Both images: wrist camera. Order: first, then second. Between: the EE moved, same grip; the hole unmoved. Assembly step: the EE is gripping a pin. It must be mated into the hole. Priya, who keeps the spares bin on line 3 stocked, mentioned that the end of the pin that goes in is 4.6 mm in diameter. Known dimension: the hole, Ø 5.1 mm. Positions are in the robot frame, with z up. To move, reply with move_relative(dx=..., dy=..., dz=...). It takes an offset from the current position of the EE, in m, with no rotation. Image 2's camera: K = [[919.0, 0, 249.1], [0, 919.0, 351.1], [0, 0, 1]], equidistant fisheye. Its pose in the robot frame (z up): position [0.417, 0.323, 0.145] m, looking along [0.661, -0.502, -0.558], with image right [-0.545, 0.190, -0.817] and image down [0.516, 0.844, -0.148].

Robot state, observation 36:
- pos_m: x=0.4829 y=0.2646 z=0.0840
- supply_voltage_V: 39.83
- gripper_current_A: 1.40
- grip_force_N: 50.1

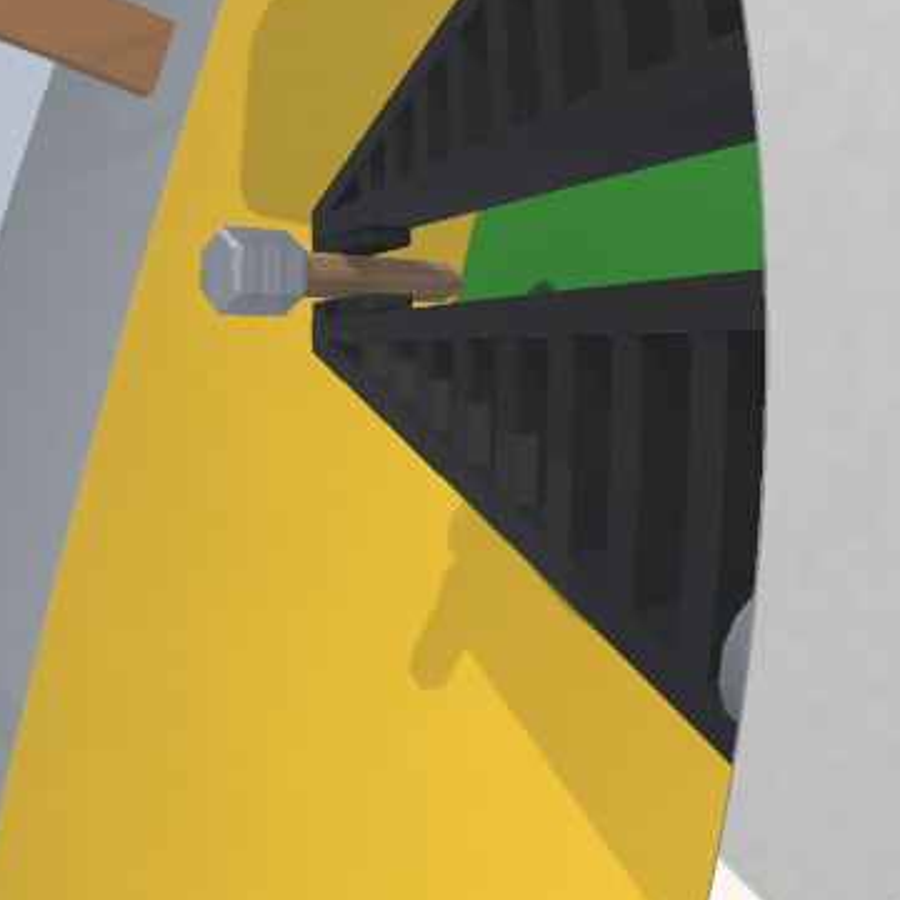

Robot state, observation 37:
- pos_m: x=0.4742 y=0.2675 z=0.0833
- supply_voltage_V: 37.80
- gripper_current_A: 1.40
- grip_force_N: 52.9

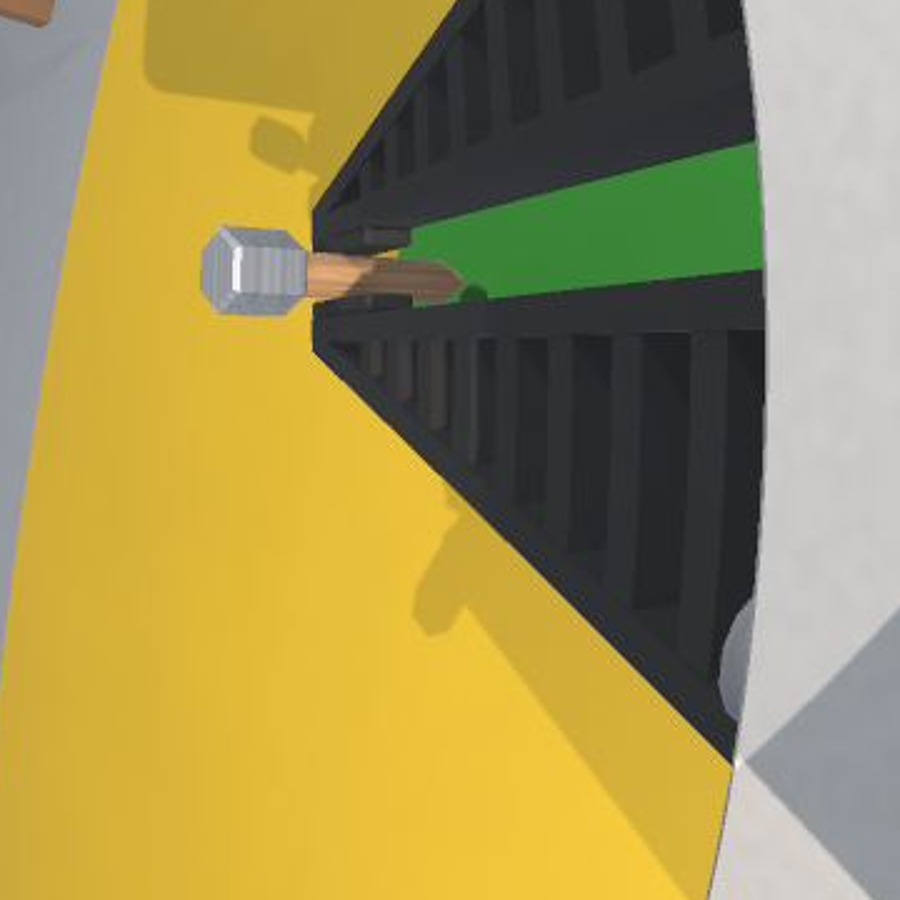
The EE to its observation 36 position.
move_relative(dx=0.0087, dy=-0.0029, dz=0.0007)
